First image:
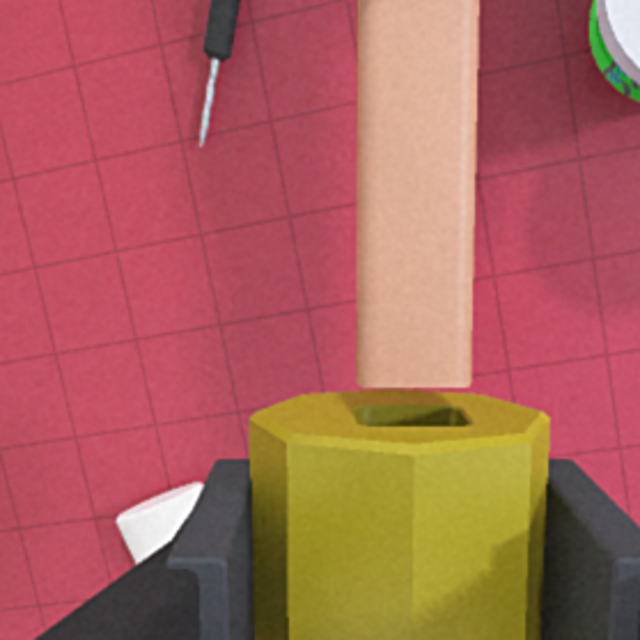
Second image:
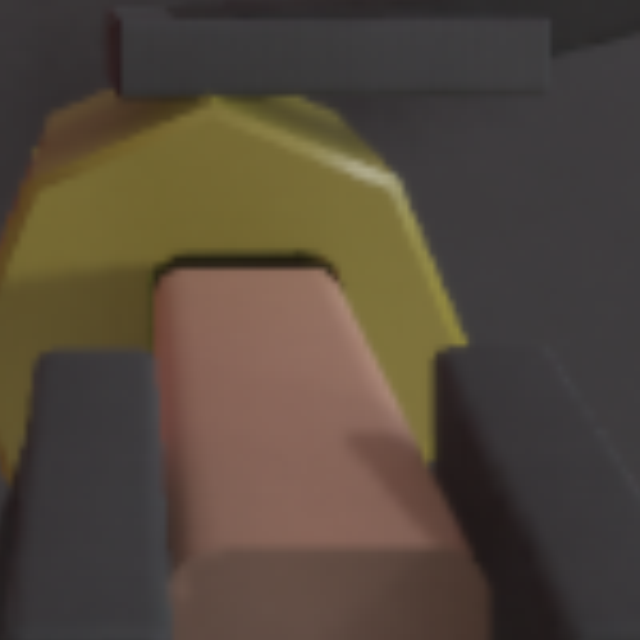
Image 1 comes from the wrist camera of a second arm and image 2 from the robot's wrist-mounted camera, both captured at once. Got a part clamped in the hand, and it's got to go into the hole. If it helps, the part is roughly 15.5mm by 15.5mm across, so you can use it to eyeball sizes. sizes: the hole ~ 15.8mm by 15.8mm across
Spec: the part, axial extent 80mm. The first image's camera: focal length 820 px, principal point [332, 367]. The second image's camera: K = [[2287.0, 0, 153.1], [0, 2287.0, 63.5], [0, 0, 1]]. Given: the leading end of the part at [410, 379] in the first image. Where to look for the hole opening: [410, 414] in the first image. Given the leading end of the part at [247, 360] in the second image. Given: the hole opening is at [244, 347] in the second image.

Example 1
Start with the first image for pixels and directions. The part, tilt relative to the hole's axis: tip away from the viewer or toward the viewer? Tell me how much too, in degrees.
0.4 degrees toward

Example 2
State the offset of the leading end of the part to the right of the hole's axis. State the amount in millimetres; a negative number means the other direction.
0.0
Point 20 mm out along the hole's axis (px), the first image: [412, 275]
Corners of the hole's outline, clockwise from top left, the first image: [354, 404], [457, 404], [474, 426], [357, 426]
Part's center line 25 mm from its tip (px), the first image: [413, 202]
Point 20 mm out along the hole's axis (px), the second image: [257, 399]
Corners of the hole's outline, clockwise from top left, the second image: [150, 256], [336, 254], [336, 438], [151, 439]
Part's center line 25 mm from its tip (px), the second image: [263, 431]
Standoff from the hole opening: 5.1 mm
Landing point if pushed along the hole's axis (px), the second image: [244, 347]
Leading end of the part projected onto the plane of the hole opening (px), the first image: [410, 414]

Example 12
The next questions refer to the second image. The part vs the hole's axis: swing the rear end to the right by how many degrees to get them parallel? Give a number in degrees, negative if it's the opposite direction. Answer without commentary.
0.4

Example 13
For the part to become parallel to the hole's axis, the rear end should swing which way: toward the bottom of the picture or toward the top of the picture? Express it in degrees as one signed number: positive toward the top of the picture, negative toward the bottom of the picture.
0.0
